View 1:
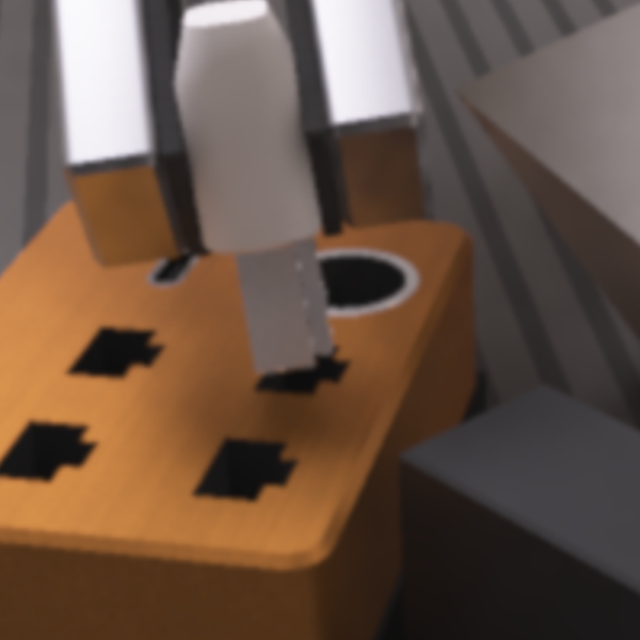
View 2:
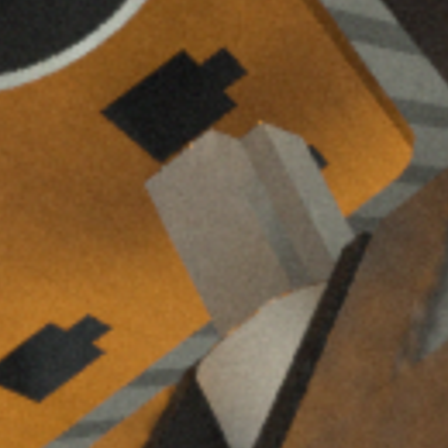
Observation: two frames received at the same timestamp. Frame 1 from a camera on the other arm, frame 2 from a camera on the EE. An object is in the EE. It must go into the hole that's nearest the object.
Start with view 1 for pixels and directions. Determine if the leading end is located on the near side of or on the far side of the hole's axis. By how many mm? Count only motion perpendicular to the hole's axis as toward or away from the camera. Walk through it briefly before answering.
View 1: leading end at (285, 353), hole at (297, 367)
View 2: leading end at (226, 171), hole at (171, 108)
Let g be the gap along the axis, d the offset away from view 1's camera, and s the offset to the right in view 1
s ≈ -1.3 mm
In view 1 it looks 1.7 mm out along the axis: 0.88 g + 0.48 d = 1.7
In view 2 it looks 5.9 mm out along the axis: 0.9 g - 0.41 d - 0.16 s = 5.9
Solving: g = 4.3 mm, d = -4.4 mm
Answer: near side, 4.4 mm
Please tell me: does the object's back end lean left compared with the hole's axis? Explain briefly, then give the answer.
Leading end at (285, 353)
30 mm back along its center line: (240, 100)
If it were straight, that would be at (269, 110)
The difference has a component of 28.7 px left
At about 9.24 px/mm, that's 28.7 / 9.24 = 3.1 mm
Its back end leans asin(3.1 / 30) = 6° that way, so its leading end points right
Answer: yes
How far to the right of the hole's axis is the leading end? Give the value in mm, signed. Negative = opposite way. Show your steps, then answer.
Leading end at (285, 353), hole at (297, 367)
Gap along the axis ≈ 4.3 mm
Pushed straight in, it lands at (287, 386)
Its miss has a component of 11.1 px left
Scale that way ≈ 8.66 px/mm
Offset = 11.1 / 8.66 = 1.3 mm
Answer: -1.3
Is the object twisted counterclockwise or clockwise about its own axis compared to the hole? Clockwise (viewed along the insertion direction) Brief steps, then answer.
Across its leading end, its midline runs from (246, 359) to (323, 347)
Matched to the hole, that would run from (248, 355) to (321, 351)
So it's rolled about 17° counterclockwise
Answer: counterclockwise
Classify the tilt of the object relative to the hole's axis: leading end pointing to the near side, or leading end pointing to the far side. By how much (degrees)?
near side, 9°
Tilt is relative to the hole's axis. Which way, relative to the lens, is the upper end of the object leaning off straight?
Away from the lens
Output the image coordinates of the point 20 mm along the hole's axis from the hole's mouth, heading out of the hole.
(287, 213)
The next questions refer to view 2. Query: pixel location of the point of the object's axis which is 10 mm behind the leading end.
(282, 282)
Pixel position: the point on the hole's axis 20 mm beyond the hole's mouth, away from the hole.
(333, 323)
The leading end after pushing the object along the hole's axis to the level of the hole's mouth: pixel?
(193, 127)
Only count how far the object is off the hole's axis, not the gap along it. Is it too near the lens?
No
